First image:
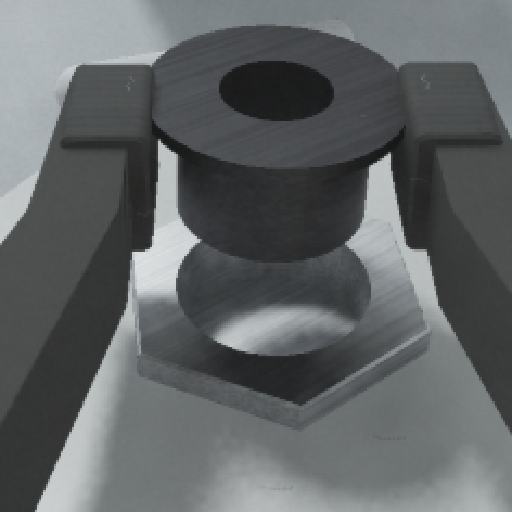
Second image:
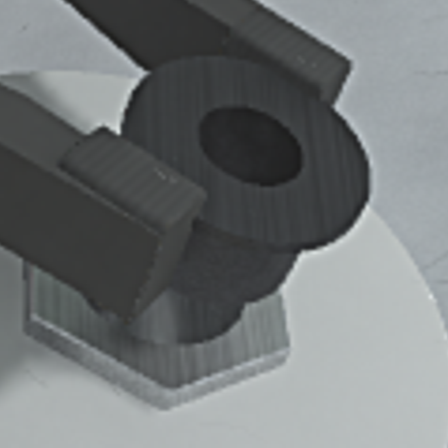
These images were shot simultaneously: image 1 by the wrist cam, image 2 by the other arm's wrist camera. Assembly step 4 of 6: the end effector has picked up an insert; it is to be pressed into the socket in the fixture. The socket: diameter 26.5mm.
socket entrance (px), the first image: [273, 282]
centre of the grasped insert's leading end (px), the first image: [270, 200]
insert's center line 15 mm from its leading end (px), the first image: [275, 106]
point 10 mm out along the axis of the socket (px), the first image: [275, 225]
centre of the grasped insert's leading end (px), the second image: [207, 234]
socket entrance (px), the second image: [159, 273]
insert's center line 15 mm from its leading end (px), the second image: [244, 158]
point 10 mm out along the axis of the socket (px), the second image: [180, 225]
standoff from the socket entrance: 11 mm
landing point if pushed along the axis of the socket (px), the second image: [183, 287]
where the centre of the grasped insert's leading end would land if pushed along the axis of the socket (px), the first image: [268, 262]

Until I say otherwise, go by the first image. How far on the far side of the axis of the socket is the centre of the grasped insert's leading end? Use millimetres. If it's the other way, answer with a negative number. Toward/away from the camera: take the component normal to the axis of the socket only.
+4

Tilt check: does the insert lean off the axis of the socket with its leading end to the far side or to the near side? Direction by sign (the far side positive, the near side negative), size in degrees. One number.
-1

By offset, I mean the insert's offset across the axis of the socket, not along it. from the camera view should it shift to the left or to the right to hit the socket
to the right
